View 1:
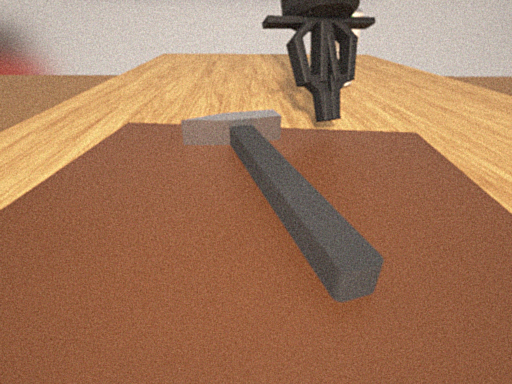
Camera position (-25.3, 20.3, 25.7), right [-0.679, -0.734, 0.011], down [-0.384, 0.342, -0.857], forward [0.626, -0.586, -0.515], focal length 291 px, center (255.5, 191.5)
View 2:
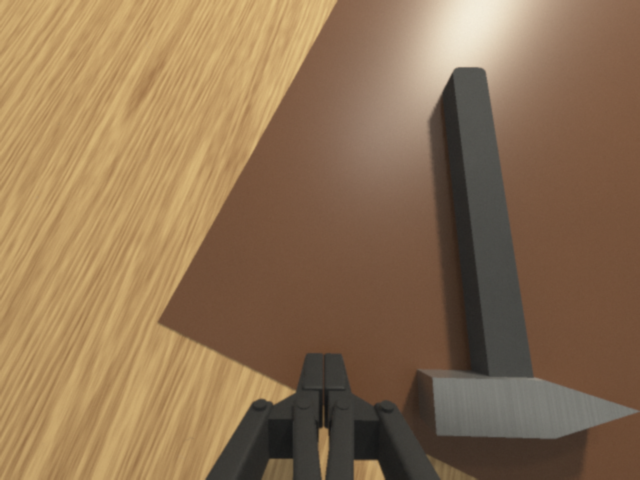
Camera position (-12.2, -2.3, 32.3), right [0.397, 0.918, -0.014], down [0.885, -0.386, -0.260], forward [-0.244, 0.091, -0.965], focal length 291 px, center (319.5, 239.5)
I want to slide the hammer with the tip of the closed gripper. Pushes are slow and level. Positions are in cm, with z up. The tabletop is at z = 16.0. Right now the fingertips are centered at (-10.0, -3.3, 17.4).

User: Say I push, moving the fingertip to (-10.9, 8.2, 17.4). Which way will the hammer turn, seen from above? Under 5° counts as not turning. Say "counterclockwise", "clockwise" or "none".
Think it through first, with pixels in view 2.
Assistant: The push goes from (323, 370) to (520, 258).
In view 2, it goes mostly right.
The center of mass is at (498, 373). Projected to the push's height, it's at (502, 375).
The push's line passes above the center of mass.
Pushing right, above the center of mass, turns it clockwise.
Answer: clockwise
